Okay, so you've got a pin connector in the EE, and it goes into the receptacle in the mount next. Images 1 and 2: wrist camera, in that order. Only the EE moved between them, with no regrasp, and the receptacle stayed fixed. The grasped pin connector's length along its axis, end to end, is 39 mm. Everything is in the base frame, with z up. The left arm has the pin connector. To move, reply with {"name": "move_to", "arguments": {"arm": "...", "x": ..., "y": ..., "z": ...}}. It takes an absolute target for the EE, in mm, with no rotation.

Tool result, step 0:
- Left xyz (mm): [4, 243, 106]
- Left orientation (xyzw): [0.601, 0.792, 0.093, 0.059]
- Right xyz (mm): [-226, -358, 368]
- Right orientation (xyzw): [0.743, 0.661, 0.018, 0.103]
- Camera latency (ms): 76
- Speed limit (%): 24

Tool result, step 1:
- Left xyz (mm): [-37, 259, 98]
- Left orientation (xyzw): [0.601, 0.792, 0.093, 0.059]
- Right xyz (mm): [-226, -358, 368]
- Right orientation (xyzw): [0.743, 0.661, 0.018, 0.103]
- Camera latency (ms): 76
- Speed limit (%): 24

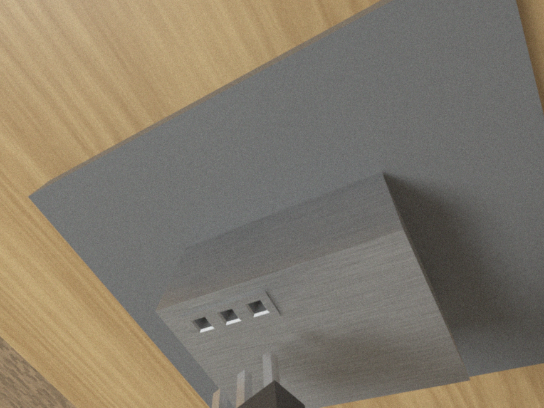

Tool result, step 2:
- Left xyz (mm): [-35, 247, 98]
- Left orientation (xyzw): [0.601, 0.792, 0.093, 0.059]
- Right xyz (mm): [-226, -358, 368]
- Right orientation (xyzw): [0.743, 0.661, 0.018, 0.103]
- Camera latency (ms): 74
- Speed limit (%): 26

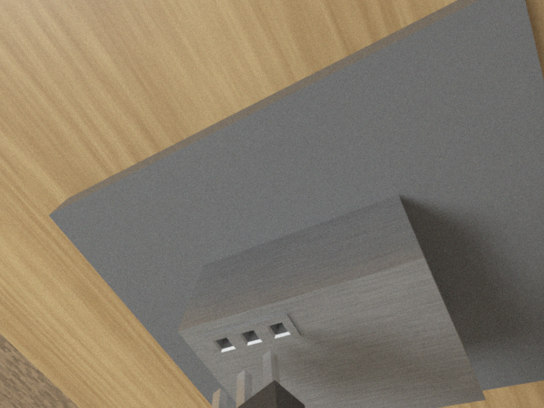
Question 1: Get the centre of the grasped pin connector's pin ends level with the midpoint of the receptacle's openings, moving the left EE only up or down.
{"name": "move_to", "arguments": {"arm": "left", "x": -35, "y": 247, "z": 83}}

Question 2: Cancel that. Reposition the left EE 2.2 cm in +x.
{"name": "move_to", "arguments": {"arm": "left", "x": -13, "y": 247, "z": 98}}
